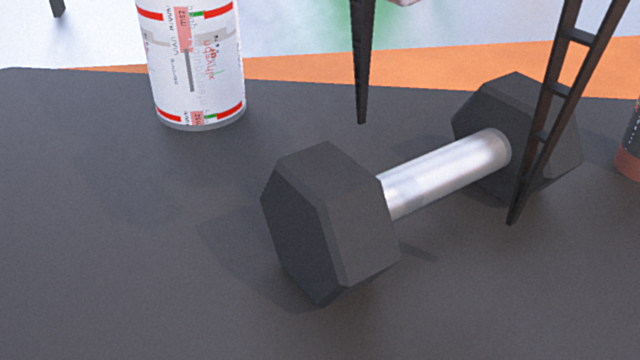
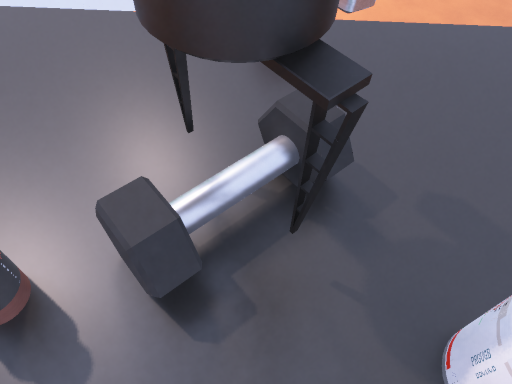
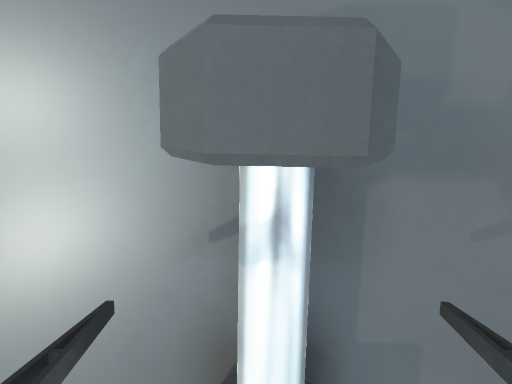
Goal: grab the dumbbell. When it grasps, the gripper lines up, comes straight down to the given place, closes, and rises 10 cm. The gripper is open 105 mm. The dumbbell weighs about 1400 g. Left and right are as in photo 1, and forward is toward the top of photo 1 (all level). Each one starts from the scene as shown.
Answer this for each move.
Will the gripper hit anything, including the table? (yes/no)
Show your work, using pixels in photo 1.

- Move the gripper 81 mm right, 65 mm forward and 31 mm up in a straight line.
Path of the gripper's tip: (426, 166) to (554, 59)
Height above the table: 40 mm to 70 mm
Nothing is in the way.
Answer: no

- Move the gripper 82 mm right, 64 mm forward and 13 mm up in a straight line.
Path of the gripper's tip: (426, 166) to (548, 87)
Height above the table: 40 mm to 53 mm
Nothing is in the way.
Answer: no
